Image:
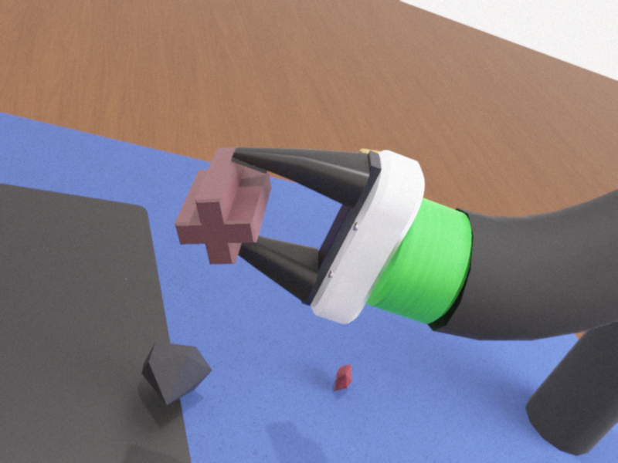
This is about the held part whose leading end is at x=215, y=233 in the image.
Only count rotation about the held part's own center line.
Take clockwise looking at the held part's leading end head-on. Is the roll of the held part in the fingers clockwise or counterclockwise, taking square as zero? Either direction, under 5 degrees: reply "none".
Counterclockwise
